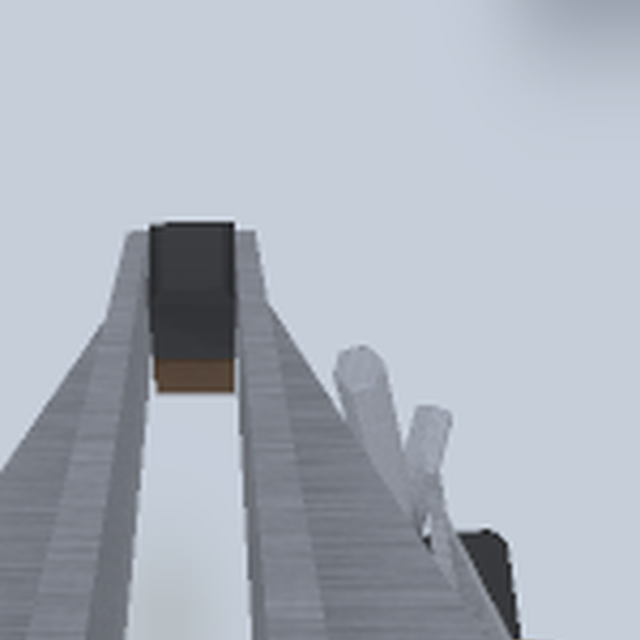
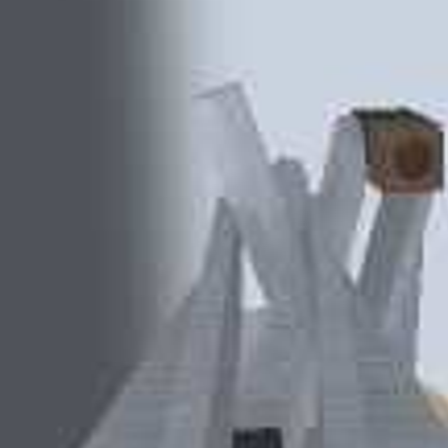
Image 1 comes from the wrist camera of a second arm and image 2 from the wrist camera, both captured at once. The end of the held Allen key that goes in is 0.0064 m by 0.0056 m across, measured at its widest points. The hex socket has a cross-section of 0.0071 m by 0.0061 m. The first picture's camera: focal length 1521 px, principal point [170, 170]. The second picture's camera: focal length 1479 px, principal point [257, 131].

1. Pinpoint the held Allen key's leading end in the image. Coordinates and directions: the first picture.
[358, 366]
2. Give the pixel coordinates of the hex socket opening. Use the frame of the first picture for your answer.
[195, 356]
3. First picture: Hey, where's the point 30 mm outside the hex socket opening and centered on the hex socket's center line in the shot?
[198, 453]
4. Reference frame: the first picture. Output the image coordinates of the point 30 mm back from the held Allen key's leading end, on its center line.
[382, 461]
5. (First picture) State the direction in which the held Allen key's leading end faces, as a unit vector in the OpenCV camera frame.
[-0.21, -0.54, -0.82]
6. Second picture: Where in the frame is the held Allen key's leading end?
[286, 175]
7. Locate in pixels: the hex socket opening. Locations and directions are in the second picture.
[413, 160]
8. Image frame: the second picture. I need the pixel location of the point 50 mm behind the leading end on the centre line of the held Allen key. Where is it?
[283, 248]
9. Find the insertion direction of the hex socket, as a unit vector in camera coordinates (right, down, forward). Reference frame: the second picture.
[-0.15, -0.13, 0.98]
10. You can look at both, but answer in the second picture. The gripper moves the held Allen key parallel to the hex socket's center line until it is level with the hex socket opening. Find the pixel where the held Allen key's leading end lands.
[286, 174]
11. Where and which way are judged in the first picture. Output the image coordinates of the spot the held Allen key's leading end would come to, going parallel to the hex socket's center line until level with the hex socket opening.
[358, 364]
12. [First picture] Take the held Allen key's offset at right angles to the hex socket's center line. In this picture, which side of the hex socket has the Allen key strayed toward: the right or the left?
It has strayed toward the right.
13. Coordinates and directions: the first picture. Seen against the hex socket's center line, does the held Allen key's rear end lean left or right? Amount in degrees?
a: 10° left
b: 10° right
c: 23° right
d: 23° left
b
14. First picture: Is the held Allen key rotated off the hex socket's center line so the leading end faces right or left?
Left
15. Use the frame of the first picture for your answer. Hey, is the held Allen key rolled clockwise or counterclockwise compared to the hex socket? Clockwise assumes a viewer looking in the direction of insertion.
Counterclockwise
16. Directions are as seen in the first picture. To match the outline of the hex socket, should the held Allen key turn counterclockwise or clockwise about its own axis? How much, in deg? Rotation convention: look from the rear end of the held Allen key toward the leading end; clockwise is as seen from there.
Clockwise, 19°
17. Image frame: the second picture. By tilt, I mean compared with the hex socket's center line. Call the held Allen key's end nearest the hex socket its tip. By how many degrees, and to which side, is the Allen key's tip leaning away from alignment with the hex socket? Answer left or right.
10 degrees, right
